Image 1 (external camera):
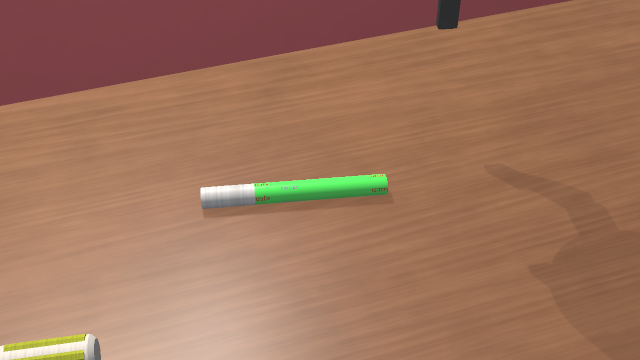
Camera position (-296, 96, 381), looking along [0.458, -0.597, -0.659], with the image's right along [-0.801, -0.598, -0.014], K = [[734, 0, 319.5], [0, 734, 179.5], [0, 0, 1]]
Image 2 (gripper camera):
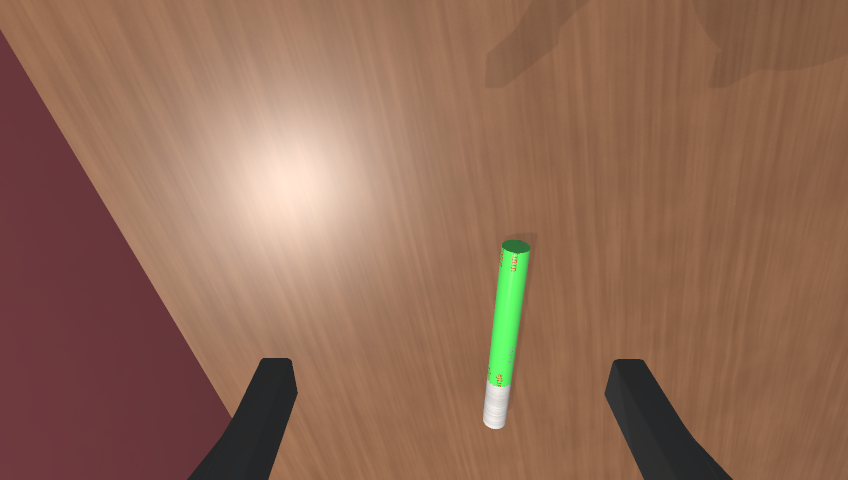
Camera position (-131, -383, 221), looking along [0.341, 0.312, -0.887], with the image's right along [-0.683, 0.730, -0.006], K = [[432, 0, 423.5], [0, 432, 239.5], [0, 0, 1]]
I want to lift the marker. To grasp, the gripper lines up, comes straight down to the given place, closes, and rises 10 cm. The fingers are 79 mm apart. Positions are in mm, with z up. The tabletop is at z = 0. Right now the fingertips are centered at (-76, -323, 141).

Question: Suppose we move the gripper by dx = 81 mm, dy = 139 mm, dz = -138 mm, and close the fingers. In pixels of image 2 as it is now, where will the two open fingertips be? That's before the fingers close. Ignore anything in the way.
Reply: (444, 393) and (557, 393)

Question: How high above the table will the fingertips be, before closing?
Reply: 2 mm

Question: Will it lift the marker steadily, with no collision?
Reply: Yes.
